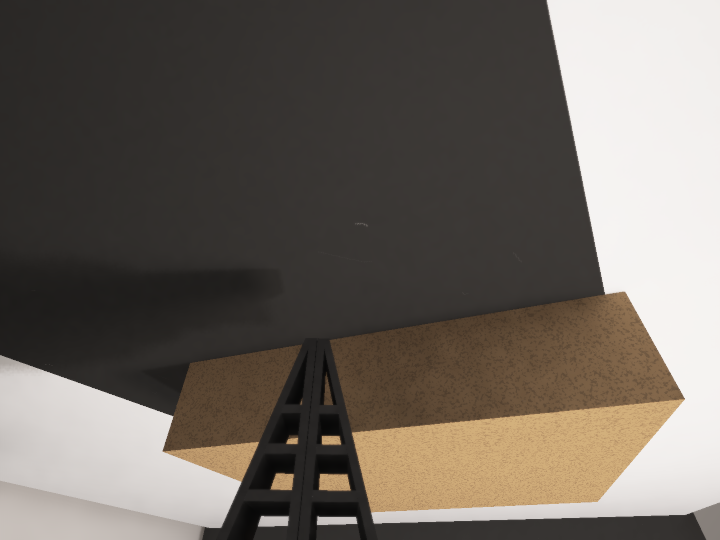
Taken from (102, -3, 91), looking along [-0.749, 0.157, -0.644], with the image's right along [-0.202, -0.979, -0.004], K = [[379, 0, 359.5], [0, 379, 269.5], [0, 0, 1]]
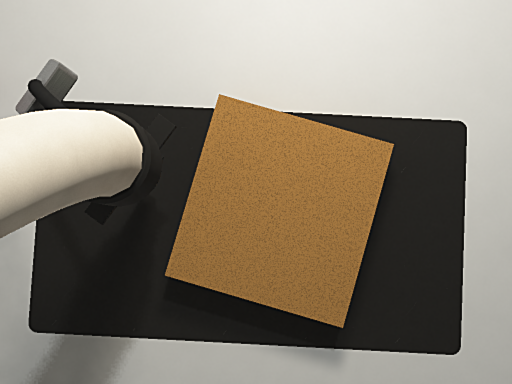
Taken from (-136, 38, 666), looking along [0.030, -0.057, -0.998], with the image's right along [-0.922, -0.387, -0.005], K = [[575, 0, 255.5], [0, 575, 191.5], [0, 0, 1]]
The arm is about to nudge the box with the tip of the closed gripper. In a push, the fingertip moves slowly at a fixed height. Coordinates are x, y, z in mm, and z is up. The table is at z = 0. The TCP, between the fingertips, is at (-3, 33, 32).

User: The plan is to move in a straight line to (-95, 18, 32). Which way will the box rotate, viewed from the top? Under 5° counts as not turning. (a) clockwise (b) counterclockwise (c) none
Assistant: c

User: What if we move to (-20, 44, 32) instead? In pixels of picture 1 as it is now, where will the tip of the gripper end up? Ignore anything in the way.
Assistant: (303, 374)

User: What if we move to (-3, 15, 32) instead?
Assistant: (372, 344)

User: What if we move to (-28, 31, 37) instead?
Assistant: (342, 394)

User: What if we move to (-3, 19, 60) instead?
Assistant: (360, 436)

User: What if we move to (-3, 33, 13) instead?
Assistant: (322, 300)
